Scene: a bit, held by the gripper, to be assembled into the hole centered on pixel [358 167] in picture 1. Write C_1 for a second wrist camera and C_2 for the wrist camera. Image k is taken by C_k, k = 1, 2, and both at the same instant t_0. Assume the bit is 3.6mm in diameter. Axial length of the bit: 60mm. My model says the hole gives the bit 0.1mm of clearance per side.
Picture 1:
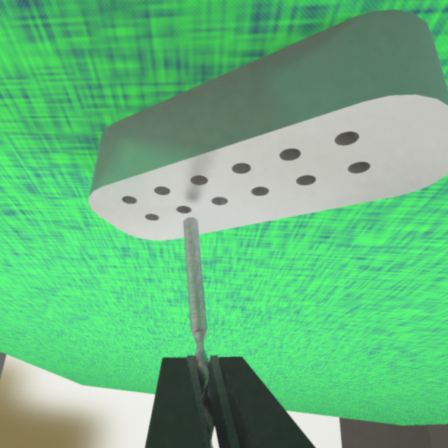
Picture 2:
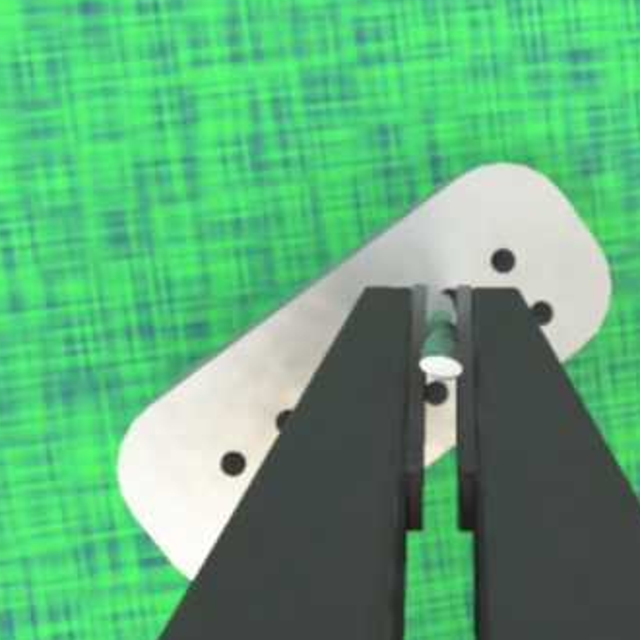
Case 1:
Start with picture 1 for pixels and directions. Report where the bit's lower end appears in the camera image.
(190, 220)
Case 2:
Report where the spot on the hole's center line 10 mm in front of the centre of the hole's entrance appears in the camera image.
(365, 213)
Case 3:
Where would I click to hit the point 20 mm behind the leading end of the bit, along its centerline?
(196, 300)
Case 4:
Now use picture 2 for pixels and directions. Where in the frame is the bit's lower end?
(441, 306)
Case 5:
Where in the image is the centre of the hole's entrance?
(233, 463)
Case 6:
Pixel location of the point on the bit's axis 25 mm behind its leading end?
(441, 323)
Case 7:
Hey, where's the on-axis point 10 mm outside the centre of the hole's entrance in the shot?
(228, 481)
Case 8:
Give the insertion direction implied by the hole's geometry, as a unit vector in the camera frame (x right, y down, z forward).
[-0.15, -0.06, 0.99]
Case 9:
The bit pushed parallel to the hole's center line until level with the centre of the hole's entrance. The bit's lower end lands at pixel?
(438, 304)
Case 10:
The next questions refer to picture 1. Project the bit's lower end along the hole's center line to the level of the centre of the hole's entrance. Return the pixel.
(191, 209)
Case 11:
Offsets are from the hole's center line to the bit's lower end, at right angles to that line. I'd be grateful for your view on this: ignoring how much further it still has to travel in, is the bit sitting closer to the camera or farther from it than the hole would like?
farther
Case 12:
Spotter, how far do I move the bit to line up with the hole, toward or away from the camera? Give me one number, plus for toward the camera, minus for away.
+13.6 mm
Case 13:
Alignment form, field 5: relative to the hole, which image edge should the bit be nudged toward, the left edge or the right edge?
Right edge
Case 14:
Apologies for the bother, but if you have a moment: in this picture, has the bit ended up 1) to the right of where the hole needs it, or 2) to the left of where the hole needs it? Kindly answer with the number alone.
2
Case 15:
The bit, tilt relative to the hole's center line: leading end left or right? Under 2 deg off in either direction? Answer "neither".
Left
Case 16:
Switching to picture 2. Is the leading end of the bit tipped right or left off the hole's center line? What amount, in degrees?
8 deg right
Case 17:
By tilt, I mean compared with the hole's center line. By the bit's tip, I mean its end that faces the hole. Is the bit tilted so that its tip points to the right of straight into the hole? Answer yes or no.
yes
